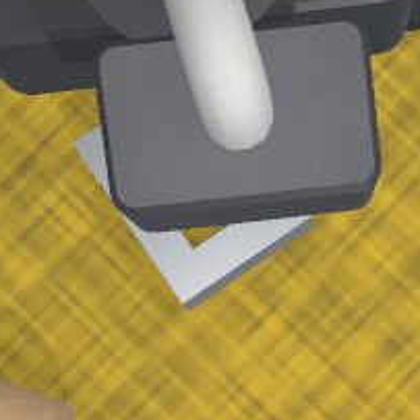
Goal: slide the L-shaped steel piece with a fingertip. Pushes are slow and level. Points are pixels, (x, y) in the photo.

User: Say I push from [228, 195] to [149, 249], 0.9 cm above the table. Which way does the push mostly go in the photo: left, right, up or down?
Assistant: left

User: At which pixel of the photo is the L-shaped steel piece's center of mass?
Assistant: [187, 225]

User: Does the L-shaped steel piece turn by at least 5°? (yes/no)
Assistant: no
